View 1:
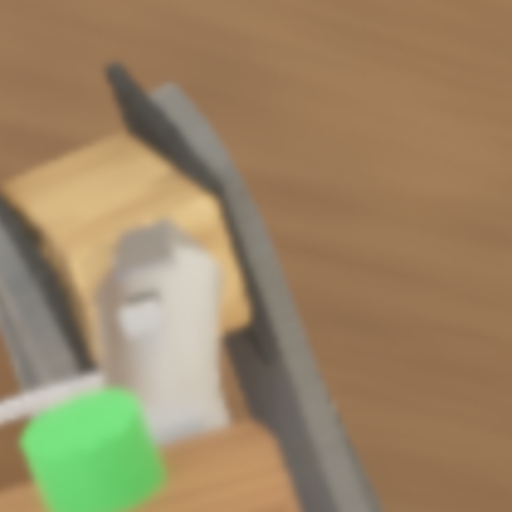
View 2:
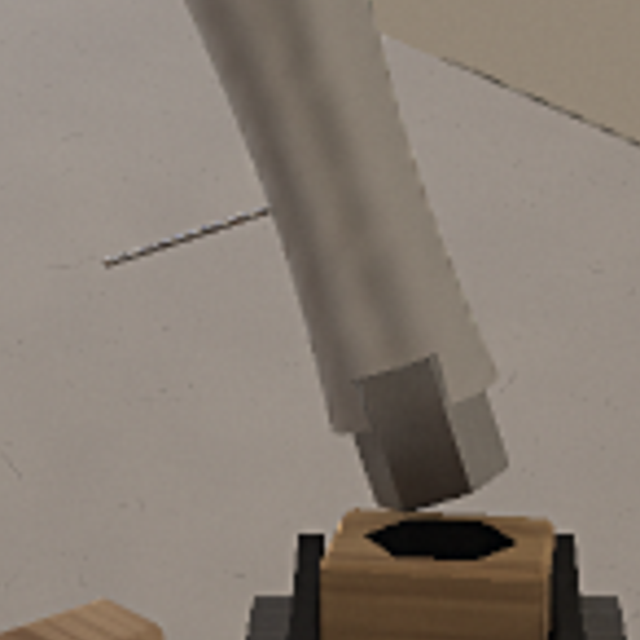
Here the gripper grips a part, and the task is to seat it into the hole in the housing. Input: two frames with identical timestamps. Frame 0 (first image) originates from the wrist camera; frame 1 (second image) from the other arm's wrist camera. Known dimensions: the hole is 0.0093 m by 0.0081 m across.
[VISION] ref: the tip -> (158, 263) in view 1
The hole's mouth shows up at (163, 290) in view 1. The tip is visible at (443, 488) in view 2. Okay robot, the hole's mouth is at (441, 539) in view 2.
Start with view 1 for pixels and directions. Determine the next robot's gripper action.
Tilt the part's tail end 19 deg right and 6 deg toward the top of the picture, pivoting on its tip. Move the part 1.2 mm right and 3.1 mm toward the bottom of the picture. Then push it straight in.
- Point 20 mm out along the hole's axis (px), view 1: (249, 369)
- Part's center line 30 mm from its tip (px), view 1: (158, 436)
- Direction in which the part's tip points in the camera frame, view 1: [0.01, -0.55, 0.83]
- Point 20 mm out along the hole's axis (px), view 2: (450, 193)
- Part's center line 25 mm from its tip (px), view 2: (306, 76)
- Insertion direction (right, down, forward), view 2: [-0.03, 0.94, 0.35]
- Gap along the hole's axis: 2.2 mm
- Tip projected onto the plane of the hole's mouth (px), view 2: (442, 523)
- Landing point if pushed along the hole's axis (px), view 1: (149, 255)
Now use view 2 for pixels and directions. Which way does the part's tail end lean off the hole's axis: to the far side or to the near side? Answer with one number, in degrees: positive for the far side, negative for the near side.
1
